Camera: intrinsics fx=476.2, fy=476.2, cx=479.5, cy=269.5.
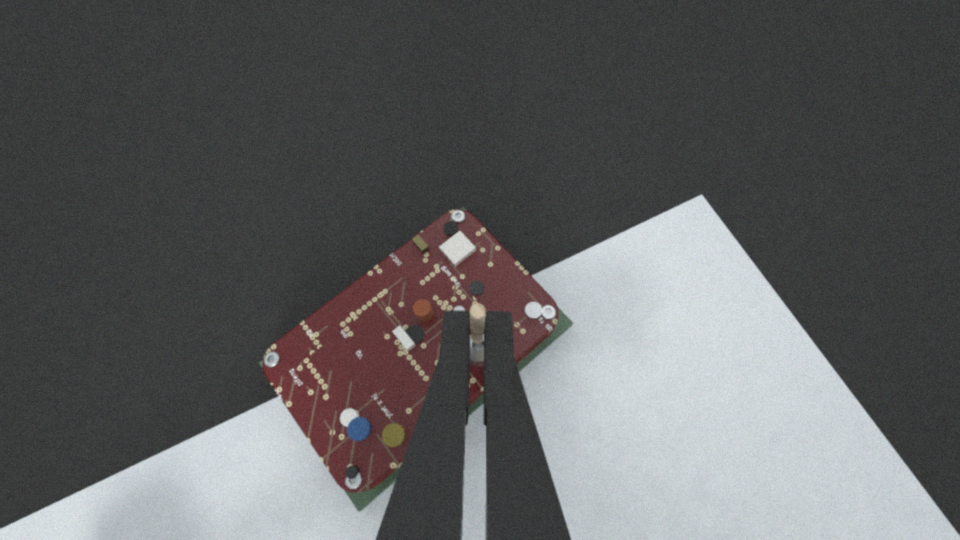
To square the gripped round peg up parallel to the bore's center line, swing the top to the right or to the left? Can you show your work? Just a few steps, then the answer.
Bottom at (477, 338)
30 mm back along its center line: (477, 318)
If it were straight, that would be at (472, 313)
The difference has a component of 5.2 px to the right
At about 3.7 px/mm, that's 5.2 / 3.7 = 1.4 mm
Its top leans asin(1.4 / 30) = 3° that way, so its bottom points to the left
So: Left

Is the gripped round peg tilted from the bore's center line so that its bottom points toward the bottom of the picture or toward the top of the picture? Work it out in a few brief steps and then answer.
Bottom at (477, 338)
30 mm back along its center line: (477, 318)
If it were straight, that would be at (472, 313)
The difference has a component of 4.5 px toward the bottom of the picture
At about 3.6 px/mm, that's 4.5 / 3.6 = 1.2 mm
Its top leans asin(1.2 / 30) = 2° that way, so its bottom points toward the top of the picture
So: Up

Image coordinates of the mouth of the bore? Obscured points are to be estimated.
(478, 343)

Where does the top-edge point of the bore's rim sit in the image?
(478, 337)

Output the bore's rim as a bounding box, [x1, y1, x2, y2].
[471, 337, 484, 350]

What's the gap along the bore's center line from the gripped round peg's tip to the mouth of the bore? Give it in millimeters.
Hard to tell when looking along the axis: about 0 to 18 mm. A side view would help.

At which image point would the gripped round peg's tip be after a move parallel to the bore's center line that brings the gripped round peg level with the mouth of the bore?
(478, 343)
